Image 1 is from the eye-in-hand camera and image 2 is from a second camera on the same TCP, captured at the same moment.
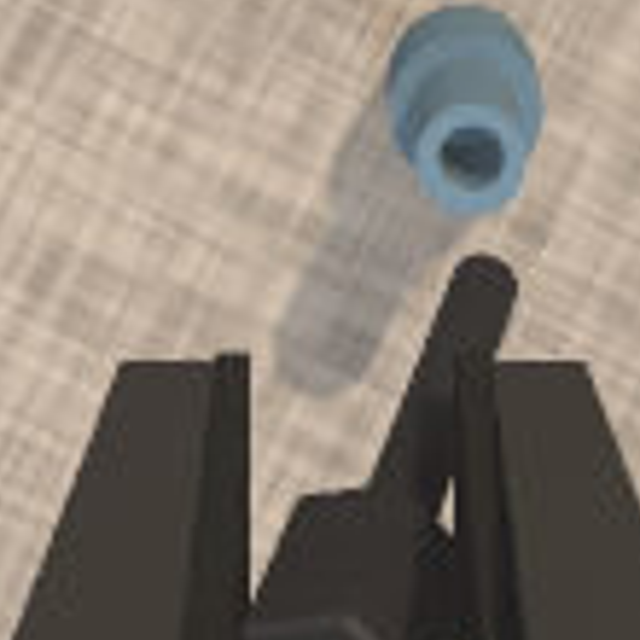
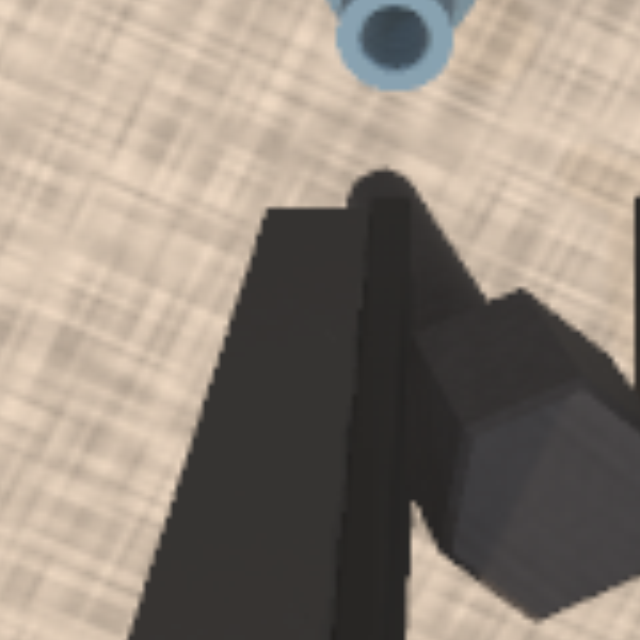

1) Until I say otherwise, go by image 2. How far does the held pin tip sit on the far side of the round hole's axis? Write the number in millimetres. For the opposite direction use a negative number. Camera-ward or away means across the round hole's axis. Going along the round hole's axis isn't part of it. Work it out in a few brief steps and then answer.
Image 2: tip at (381, 204), round hole at (394, 38)
Image 1: tip at (484, 285), round hole at (471, 160)
Let g be the gap along the axis, d the offset away from image 2's camera, and s the offset to the right in image 2
s ≈ 0.1 mm
In image 2 it looks 11.0 mm out along the axis: 0.43 g + 0.9 d = 11.0
In image 1 it looks 8.5 mm out along the axis: 0.32 g - 0.92 d - 0.21 s = 8.5
Solving: g = 26.0 mm, d = -0.2 mm
Final answer: -0.2

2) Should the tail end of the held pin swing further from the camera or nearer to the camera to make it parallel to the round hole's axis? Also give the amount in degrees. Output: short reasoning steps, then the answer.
Tip at (381, 204)
30 mm back along its center line: (486, 378)
If it were straight, that would be at (359, 466)
The difference has a component of 85.7 px nearer to the camera
At about 15.55 px/mm, that's 85.7 / 15.55 = 5.5 mm
Its tail end leans asin(5.5 / 30) = 11° that way, so its tip points further from the camera
Final answer: Further, 11°

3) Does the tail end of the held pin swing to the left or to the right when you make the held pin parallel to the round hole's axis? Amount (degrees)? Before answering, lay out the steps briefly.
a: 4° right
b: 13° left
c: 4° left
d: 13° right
Tip at (381, 204)
30 mm back along its center line: (486, 378)
If it were straight, that would be at (359, 466)
The difference has a component of 118.4 px to the right
At about 17.81 px/mm, that's 118.4 / 17.81 = 6.6 mm
Its tail end leans asin(6.6 / 30) = 13° that way, so its tip points to the left
Final answer: b
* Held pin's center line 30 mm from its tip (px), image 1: (388, 541)
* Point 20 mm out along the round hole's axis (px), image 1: (482, 253)
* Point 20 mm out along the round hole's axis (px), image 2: (384, 163)
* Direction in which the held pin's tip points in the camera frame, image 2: [-0.21, -0.12, 0.97]
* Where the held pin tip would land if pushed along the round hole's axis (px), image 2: (396, 37)
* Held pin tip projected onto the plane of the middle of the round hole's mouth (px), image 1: (470, 161)
